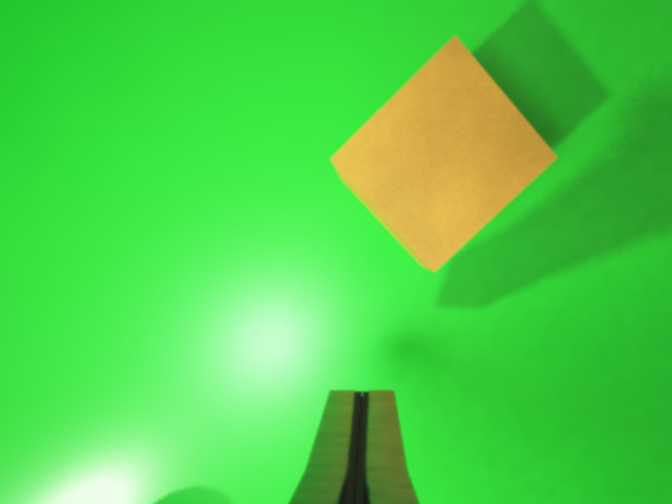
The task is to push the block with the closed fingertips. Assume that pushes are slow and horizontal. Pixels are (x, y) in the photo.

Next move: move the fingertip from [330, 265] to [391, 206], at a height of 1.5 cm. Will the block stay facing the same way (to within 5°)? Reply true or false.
true
